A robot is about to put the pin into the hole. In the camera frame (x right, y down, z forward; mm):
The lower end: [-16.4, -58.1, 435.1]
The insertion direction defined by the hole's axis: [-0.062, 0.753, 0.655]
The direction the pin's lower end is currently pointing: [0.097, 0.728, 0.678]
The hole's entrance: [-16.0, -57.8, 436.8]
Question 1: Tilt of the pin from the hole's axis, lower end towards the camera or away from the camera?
Away
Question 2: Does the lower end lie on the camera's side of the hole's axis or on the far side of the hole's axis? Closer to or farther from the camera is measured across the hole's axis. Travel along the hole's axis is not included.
Camera's side
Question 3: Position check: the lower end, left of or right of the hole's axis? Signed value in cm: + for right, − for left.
-0.05
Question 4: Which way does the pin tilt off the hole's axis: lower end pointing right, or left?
Right
